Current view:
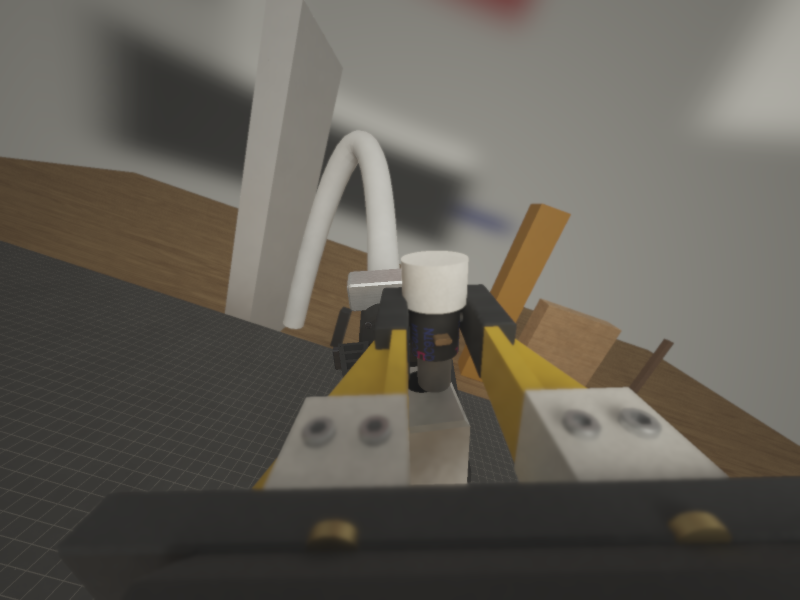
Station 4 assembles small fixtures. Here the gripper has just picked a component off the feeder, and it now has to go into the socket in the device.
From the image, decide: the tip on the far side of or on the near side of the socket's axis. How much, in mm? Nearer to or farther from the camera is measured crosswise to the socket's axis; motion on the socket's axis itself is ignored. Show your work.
Tip at (434, 382), socket at (421, 381)
Gap along the axis ≈ 1.3 mm
Pushed straight in, it lands at (434, 385)
Its miss has a component of 3.7 px to the near side
Scale that way ≈ 1.64 px/mm
Offset = 3.7 / 1.64 = 2.3 mm
Answer: near side, 2.3 mm

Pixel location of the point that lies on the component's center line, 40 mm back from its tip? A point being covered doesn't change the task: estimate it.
(434, 283)

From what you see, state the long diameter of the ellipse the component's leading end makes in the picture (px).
31 px

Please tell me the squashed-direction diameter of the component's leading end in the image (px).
20 px

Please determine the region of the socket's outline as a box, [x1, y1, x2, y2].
[404, 371, 437, 392]

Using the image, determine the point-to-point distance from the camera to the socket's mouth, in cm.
11.6 cm
